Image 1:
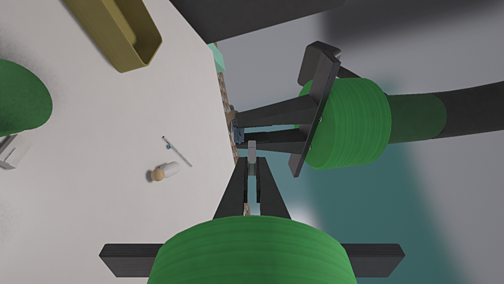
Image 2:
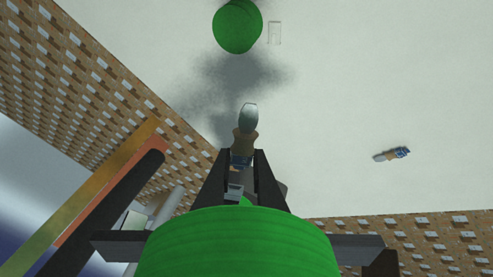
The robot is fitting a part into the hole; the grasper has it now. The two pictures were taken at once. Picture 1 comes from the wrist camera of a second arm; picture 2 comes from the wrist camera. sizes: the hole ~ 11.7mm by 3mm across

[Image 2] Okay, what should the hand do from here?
Tilt the part's tail end 3 degrees to the right and 13 degrees toward the viewer, pivoting on its tip. Turn it 3 degrees clockwise, as seen from its tail end. Shift the part 9 mm toward the viewer. Then guide it straight in.

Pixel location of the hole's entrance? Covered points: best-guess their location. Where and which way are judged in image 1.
x=251, y=148

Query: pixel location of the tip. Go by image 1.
x=240, y=139

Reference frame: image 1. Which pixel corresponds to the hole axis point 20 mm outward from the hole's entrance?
x=251, y=133

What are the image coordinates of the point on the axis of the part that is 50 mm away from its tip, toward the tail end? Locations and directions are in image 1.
x=230, y=110

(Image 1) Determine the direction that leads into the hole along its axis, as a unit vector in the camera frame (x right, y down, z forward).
[0.00, 0.59, -0.81]

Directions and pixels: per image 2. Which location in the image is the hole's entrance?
x=234, y=187

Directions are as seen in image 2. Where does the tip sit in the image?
x=239, y=168

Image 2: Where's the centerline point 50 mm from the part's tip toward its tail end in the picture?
x=249, y=111

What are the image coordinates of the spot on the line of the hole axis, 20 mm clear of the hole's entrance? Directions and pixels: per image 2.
x=238, y=174

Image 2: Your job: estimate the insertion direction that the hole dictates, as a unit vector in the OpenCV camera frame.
[-0.17, 0.64, 0.75]

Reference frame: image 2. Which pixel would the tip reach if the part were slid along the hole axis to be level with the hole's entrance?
x=236, y=176

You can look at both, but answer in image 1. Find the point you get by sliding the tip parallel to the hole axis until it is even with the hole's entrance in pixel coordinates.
x=239, y=148

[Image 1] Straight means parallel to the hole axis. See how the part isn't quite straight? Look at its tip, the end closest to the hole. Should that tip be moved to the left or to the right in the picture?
Left

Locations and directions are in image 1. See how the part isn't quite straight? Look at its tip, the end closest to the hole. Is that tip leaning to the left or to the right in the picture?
Right
